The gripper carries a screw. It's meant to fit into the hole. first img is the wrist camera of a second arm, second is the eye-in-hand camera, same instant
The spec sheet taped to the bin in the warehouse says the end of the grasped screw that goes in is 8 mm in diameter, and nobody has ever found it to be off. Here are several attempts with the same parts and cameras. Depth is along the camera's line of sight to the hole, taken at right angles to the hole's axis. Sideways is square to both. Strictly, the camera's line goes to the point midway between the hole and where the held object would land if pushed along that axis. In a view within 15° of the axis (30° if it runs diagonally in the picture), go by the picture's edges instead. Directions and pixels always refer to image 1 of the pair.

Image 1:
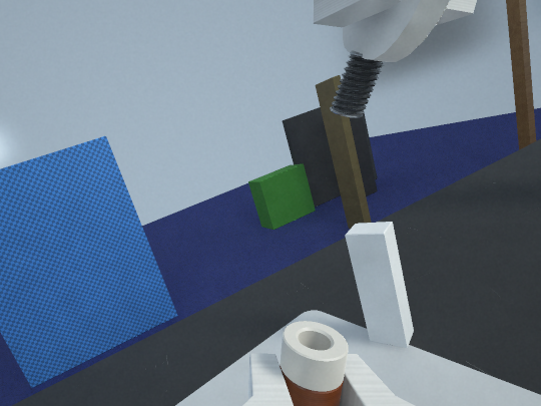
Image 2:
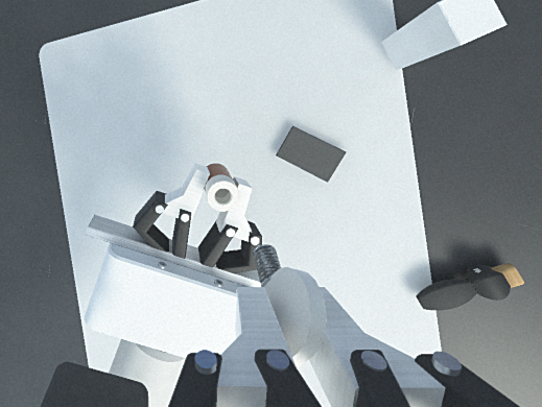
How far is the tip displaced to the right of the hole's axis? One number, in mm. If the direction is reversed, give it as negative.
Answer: 1

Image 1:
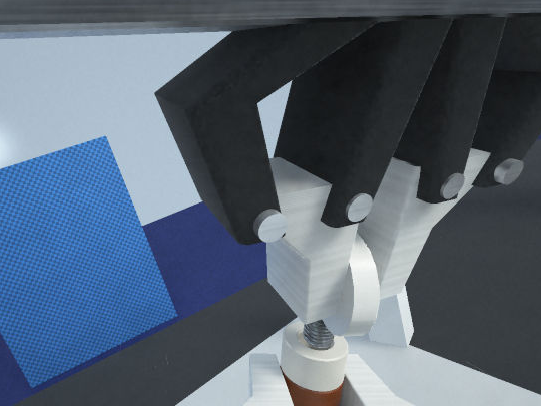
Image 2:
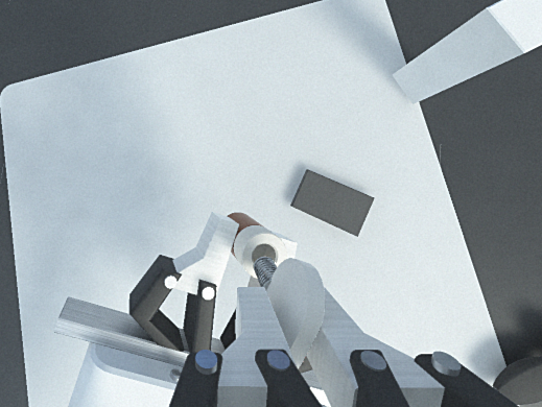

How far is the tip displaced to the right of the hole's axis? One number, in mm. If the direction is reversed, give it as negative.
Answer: 1
